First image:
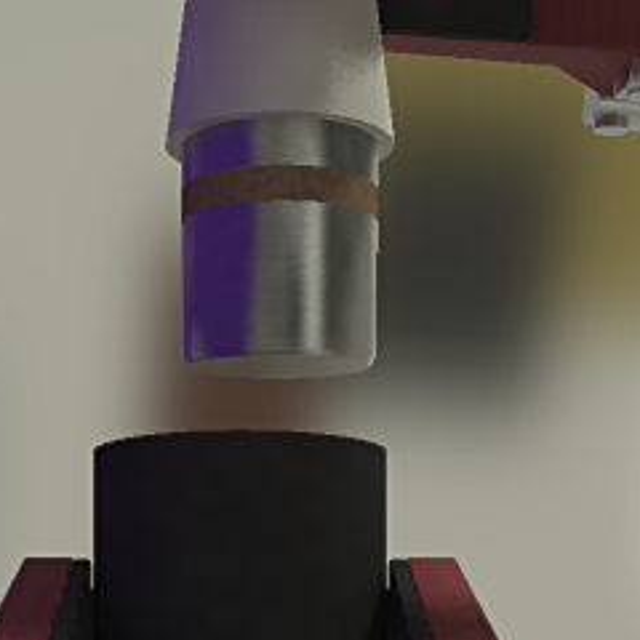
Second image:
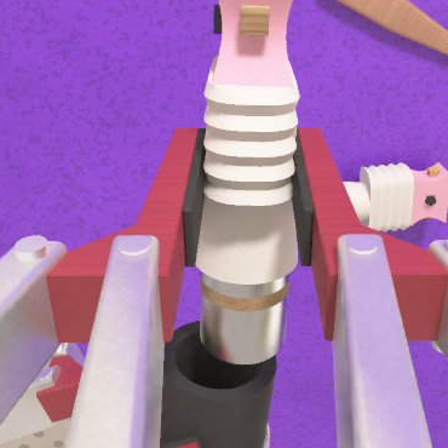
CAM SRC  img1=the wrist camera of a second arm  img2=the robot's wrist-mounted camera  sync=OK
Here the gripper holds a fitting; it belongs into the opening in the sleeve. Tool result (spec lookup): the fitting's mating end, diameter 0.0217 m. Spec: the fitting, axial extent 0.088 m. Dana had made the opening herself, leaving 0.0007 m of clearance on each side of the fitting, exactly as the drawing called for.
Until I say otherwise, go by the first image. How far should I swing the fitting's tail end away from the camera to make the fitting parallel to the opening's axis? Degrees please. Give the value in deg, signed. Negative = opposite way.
5

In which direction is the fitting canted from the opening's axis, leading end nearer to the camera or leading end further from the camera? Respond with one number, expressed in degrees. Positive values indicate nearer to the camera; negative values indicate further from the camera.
-5

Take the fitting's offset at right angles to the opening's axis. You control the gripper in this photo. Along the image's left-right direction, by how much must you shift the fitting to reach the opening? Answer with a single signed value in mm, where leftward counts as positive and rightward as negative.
+4.2 mm

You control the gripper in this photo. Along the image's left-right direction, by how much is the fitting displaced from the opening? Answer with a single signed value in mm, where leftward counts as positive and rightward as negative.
-4.2 mm

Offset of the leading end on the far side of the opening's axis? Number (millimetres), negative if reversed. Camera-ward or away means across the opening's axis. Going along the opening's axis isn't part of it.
5.4

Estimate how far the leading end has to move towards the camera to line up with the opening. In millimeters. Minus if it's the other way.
5.4
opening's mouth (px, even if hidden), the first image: (240, 453)
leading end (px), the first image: (278, 367)
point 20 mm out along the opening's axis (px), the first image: (240, 268)
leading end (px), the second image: (242, 336)
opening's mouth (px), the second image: (218, 356)
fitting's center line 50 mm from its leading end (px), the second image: (248, 153)
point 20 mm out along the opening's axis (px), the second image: (226, 293)
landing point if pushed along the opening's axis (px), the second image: (238, 369)
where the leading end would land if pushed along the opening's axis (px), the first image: (278, 460)
